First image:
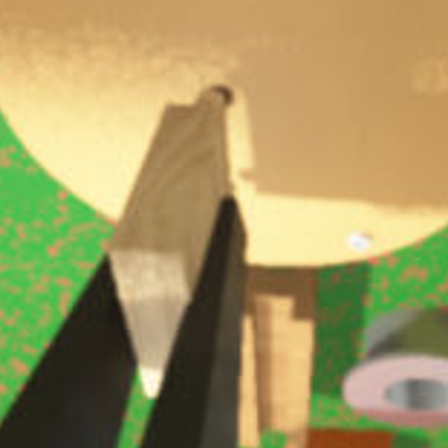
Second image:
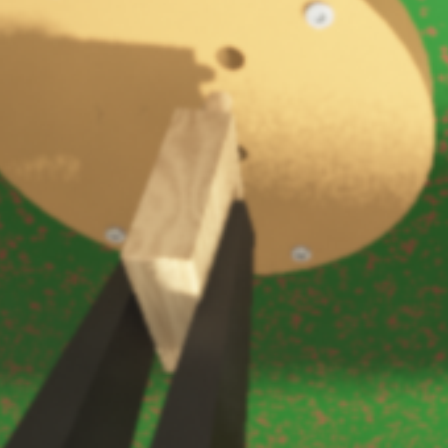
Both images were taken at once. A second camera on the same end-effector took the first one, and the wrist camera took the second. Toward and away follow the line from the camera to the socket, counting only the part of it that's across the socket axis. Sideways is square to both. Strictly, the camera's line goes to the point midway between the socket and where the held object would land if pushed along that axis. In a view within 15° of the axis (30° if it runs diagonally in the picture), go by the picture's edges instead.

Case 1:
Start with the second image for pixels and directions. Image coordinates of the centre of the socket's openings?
(232, 108)
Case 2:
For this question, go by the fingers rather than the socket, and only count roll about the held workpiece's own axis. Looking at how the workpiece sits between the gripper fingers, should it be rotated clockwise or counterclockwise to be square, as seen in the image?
Counterclockwise
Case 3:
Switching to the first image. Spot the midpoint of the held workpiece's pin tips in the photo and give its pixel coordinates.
(216, 150)
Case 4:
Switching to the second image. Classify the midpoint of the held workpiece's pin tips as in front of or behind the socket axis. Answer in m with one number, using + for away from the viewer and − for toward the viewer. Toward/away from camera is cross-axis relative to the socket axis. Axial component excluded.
0.0047
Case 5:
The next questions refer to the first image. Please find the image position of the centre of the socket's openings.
(222, 144)
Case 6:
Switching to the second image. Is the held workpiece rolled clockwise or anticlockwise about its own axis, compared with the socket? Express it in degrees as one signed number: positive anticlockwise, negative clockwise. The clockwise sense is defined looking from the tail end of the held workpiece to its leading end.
2
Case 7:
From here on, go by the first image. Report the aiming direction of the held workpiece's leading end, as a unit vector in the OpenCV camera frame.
[0.03, -0.65, 0.76]
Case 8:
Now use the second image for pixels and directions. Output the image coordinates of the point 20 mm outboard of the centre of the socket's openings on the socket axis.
(212, 176)
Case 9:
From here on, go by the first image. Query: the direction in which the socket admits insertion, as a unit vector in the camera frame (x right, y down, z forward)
[0.04, -0.69, 0.73]
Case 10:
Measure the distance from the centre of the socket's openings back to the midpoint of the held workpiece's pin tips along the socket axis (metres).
0.0062
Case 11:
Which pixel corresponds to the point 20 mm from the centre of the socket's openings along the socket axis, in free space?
(201, 219)
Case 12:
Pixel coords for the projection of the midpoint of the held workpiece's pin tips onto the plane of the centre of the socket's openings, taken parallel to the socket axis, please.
(222, 128)
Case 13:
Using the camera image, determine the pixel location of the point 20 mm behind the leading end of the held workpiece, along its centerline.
(193, 226)
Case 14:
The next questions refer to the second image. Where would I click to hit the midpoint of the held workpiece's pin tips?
(226, 144)
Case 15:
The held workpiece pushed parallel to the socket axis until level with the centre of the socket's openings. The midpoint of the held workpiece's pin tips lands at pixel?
(232, 124)
